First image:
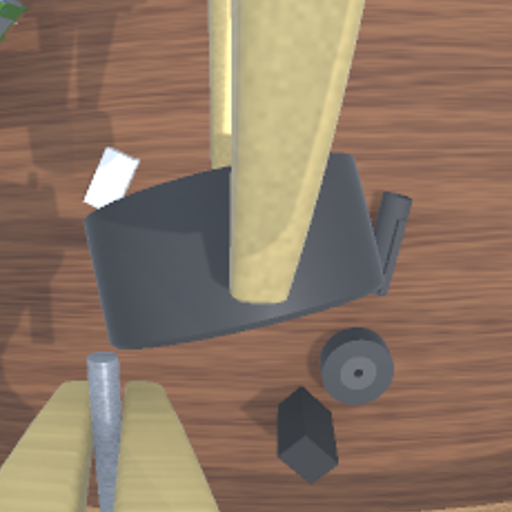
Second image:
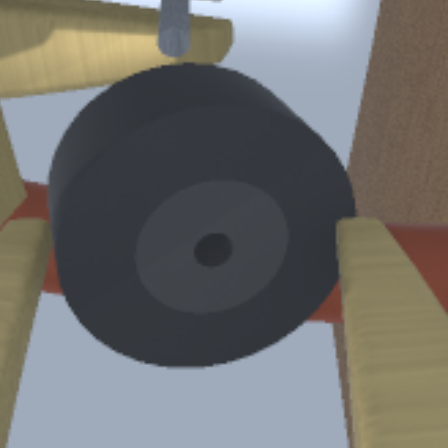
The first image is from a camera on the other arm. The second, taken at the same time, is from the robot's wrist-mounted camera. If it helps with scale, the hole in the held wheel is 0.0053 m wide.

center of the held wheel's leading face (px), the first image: (248, 317)
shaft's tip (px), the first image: (102, 357)
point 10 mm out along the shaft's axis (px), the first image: (98, 293)
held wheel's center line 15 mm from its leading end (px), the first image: (225, 217)
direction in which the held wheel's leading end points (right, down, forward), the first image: [0.22, 0.97, -0.11]
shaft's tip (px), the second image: (173, 43)
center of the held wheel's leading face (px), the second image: (181, 188)
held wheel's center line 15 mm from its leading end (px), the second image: (206, 237)
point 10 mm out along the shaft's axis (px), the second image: (172, 79)
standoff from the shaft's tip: 6.4 mm
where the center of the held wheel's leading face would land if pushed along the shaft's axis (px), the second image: (181, 162)
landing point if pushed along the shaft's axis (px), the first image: (247, 358)
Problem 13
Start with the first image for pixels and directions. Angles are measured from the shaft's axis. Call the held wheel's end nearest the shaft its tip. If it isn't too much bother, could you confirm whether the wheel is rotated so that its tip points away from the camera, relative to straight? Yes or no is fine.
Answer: No
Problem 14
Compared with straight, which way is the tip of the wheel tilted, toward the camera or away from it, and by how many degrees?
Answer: Toward the camera, 15°
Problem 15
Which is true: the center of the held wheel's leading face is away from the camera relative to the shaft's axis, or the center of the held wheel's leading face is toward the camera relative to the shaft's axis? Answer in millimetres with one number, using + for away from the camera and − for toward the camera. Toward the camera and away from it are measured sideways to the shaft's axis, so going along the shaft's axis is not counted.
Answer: -1.8
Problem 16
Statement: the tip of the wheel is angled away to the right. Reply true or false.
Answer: true
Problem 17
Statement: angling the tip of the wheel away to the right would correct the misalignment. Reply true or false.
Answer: false
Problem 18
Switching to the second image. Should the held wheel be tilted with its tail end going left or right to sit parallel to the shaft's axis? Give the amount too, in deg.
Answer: left, 13°
